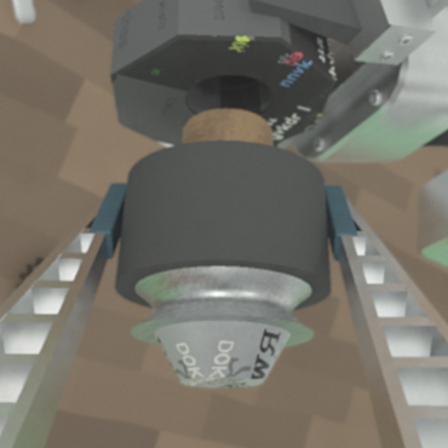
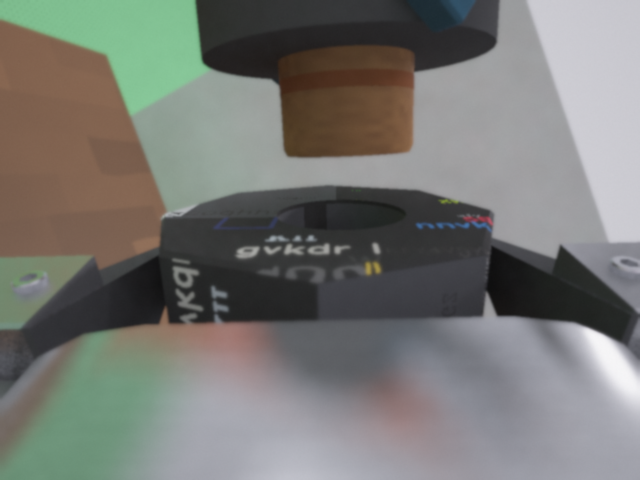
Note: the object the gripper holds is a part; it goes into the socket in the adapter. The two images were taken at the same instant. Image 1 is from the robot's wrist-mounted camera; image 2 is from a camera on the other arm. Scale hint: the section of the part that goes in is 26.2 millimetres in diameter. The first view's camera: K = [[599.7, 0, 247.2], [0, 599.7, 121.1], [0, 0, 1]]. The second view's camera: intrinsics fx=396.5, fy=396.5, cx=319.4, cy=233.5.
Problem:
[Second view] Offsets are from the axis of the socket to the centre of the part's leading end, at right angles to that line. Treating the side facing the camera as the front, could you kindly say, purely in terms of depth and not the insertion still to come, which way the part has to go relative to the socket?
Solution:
Toward the front
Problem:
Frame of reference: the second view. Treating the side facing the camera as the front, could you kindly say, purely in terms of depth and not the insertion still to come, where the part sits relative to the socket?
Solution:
Behind it
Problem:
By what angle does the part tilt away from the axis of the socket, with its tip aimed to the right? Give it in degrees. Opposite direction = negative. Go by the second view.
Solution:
1.4
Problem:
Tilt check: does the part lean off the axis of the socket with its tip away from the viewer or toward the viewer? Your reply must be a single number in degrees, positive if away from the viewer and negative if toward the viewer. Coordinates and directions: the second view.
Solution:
-2.5
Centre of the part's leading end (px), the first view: [227, 130]
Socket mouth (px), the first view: [229, 100]
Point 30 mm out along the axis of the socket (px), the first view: [232, 190]
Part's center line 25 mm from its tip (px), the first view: [225, 211]
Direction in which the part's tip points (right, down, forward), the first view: [0.01, -0.86, 0.51]
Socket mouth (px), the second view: [340, 212]
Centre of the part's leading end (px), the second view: [347, 153]
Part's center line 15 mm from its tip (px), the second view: [345, 76]
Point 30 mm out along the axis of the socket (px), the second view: [339, 57]
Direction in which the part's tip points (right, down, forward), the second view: [0.04, 0.97, 0.24]
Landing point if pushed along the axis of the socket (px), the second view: [347, 210]
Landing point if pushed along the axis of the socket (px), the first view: [226, 96]
